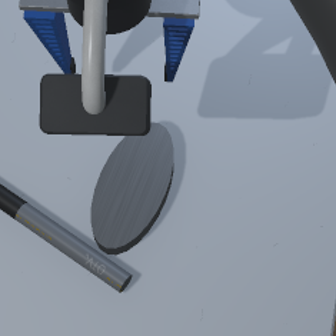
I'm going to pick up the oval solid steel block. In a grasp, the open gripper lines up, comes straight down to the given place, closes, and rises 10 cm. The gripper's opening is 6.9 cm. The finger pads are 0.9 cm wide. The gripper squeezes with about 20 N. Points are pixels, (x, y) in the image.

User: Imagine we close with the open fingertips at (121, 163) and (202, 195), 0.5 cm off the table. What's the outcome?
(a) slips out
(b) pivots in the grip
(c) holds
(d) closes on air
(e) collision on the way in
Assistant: e
